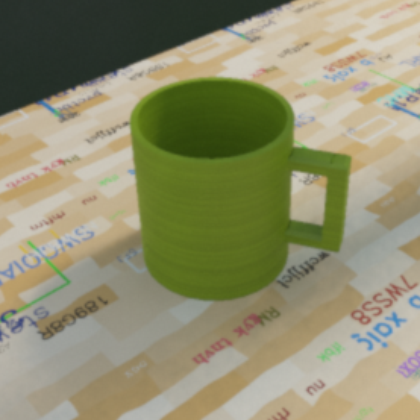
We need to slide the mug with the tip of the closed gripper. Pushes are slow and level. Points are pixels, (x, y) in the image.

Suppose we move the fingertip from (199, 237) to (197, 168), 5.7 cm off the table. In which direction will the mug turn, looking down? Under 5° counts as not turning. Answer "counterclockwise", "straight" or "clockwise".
clockwise
